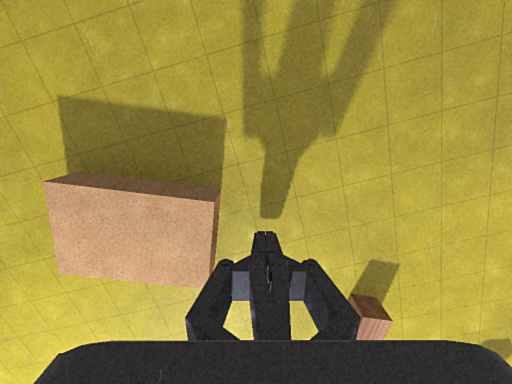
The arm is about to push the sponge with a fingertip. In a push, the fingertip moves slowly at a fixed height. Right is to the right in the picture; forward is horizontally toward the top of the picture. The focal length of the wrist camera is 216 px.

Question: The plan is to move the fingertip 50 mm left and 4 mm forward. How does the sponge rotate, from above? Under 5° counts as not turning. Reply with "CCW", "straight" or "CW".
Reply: straight
